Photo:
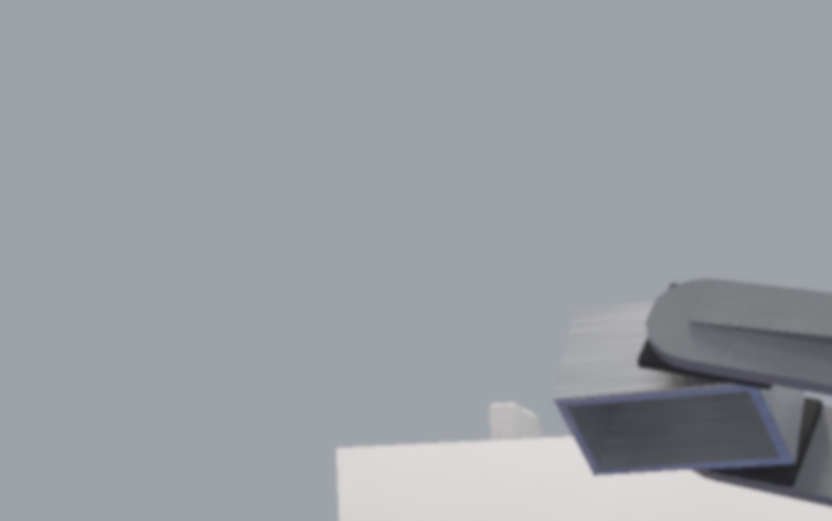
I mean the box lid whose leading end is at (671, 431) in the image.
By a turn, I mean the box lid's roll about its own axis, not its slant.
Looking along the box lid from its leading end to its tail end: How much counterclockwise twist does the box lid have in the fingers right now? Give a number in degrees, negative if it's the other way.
9
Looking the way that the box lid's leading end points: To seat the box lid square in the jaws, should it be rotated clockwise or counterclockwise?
Counterclockwise
